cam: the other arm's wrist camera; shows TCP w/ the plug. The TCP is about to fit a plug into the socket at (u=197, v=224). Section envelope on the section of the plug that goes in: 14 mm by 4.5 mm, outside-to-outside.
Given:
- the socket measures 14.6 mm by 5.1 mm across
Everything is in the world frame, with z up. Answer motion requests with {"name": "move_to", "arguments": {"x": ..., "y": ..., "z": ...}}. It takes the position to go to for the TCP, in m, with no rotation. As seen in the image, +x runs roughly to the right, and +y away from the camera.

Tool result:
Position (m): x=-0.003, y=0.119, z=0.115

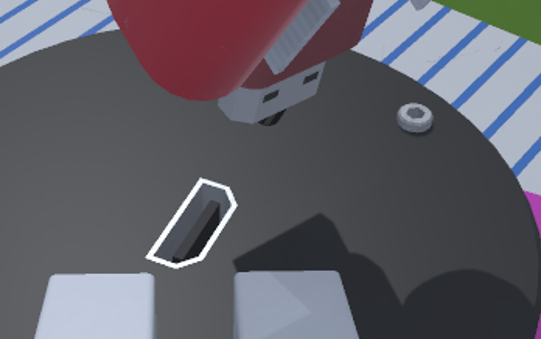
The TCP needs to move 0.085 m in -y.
{"name": "move_to", "arguments": {"x": -0.003, "y": 0.034, "z": 0.115}}
